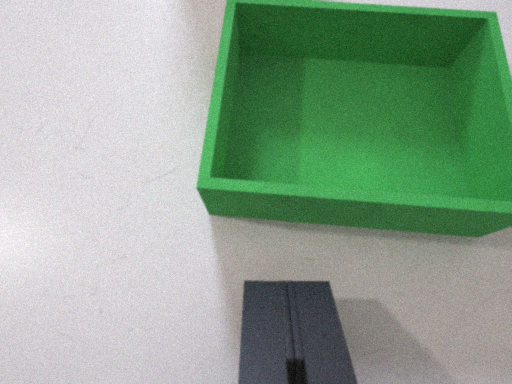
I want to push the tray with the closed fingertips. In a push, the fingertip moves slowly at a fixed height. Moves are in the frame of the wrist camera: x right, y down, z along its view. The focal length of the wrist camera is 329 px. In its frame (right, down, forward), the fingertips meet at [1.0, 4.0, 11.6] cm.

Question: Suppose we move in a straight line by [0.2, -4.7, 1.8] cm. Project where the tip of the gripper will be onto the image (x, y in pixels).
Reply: [285, 173]

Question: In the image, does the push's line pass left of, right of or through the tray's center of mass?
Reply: Left of it

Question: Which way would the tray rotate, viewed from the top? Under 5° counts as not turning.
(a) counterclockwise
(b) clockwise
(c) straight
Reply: b

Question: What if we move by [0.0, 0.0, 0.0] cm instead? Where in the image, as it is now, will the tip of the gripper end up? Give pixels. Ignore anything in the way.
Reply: [284, 304]
